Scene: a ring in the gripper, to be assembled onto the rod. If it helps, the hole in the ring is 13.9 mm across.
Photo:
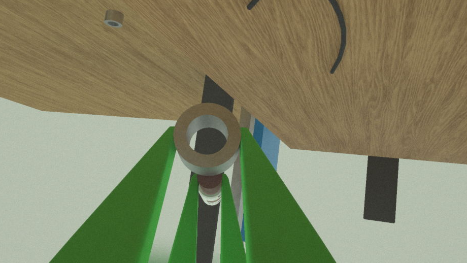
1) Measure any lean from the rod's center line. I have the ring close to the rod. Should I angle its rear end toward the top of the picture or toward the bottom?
Bottom

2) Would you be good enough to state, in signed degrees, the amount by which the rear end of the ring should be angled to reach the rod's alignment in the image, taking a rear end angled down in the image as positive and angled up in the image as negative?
+5°

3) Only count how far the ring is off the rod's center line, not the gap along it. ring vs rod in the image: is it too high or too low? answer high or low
high

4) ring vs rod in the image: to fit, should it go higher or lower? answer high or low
low
